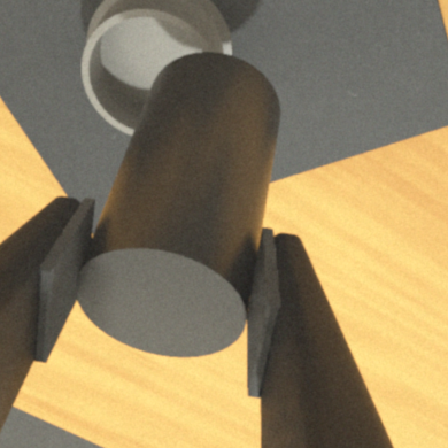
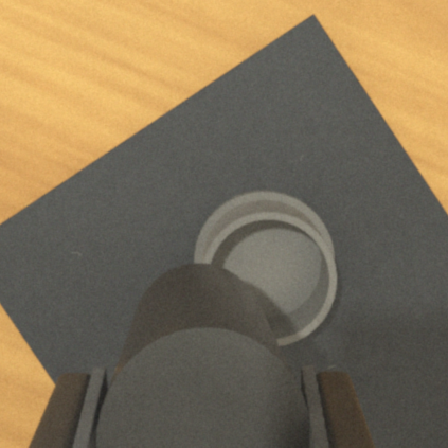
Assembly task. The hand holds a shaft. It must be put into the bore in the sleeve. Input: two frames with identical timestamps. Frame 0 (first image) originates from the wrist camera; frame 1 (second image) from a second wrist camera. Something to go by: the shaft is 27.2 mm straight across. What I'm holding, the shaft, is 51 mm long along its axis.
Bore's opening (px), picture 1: (149, 78)
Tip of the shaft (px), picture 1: (214, 110)
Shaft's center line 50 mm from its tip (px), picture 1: (161, 302)
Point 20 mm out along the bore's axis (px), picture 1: (132, 120)
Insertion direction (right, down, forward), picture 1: [0.12, -0.63, 0.77]
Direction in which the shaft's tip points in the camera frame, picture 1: [0.18, -0.74, 0.65]
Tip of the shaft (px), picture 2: (198, 331)
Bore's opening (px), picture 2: (268, 279)
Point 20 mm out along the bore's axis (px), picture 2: (277, 315)
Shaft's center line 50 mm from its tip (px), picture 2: (204, 437)
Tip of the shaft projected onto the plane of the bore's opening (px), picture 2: (200, 298)
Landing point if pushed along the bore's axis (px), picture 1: (221, 74)
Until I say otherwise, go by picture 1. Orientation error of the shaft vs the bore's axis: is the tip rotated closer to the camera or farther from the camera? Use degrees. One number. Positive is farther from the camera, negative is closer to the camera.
-10
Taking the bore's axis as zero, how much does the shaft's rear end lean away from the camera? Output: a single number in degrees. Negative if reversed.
10
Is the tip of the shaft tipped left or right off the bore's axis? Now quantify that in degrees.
Right, 1°
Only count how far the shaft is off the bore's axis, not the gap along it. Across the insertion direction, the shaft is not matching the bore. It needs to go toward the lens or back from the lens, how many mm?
Back from the lens, 6.6 mm.
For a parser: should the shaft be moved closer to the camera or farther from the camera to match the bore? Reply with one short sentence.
It should be moved farther from the camera.
